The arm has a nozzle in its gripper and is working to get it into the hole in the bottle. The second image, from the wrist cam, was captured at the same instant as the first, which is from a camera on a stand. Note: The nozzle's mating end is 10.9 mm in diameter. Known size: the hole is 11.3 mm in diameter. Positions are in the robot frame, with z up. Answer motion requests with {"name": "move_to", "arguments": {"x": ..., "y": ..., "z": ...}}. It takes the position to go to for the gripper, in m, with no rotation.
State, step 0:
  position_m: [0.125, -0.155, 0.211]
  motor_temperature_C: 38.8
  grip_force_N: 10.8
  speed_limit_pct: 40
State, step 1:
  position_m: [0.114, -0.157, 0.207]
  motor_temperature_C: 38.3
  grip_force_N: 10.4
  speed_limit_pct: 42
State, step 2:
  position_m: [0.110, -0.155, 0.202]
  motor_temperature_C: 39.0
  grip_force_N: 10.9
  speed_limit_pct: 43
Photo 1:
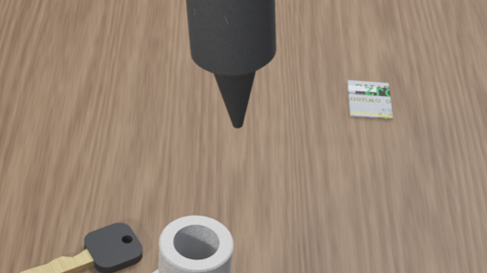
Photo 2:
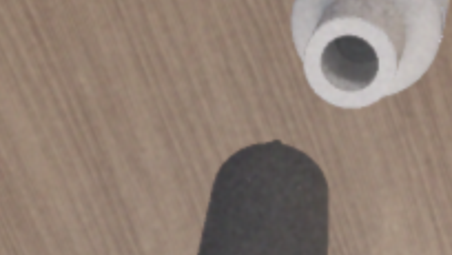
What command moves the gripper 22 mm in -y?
{"name": "move_to", "arguments": {"x": 0.110, "y": -0.177, "z": 0.202}}
